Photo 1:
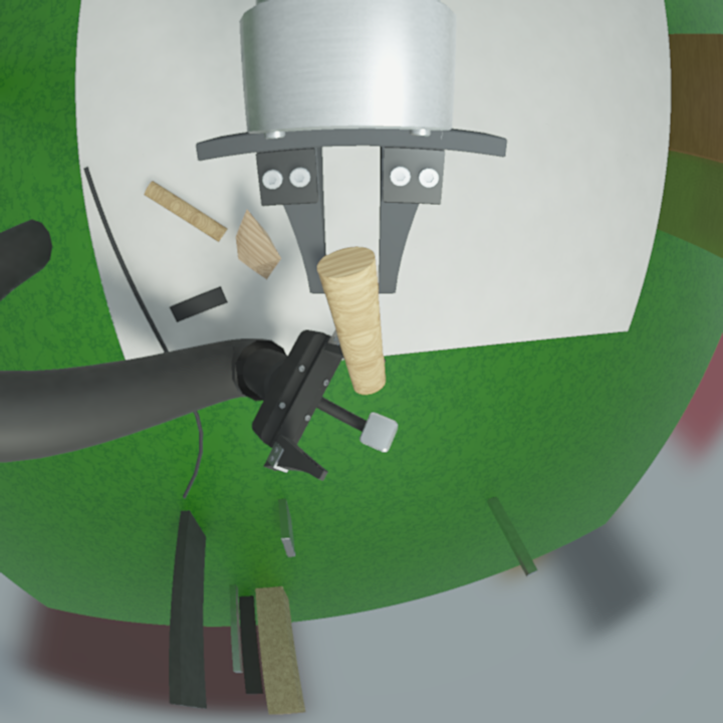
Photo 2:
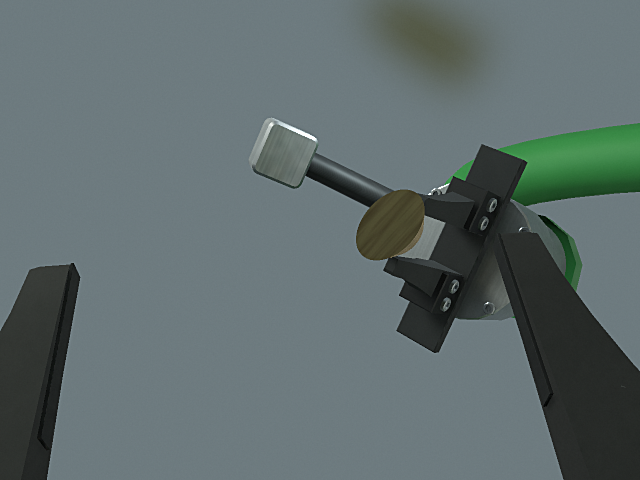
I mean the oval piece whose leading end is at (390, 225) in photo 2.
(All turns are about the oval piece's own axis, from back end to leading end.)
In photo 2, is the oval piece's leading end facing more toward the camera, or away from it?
Toward
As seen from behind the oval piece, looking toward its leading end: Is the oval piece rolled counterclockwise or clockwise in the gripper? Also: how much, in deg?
18.2 deg counterclockwise
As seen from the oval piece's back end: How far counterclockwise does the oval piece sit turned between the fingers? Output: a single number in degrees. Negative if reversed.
18.2
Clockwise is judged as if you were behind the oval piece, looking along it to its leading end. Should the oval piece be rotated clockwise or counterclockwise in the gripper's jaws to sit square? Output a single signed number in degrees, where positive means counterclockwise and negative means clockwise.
-18.2
